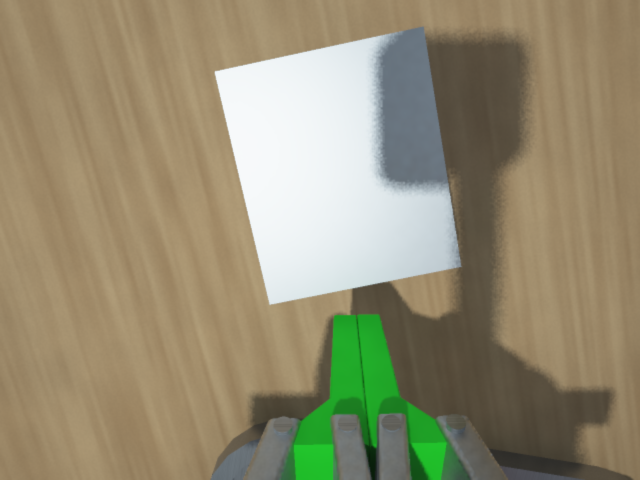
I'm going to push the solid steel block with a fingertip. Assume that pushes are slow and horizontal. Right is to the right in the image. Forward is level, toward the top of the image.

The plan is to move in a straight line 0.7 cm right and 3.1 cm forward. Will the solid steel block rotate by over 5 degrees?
Yes

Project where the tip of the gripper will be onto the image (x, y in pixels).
[379, 243]

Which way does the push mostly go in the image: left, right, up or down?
up

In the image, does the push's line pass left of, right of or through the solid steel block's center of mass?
Right of it
